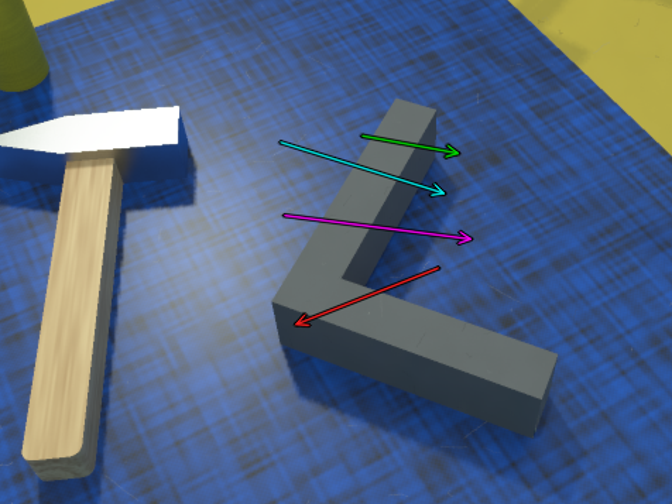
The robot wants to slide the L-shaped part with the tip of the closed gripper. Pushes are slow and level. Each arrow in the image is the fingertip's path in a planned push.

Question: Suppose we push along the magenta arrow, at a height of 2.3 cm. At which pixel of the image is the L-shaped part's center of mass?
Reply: (391, 274)

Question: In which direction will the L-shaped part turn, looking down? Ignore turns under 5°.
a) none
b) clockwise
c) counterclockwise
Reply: b
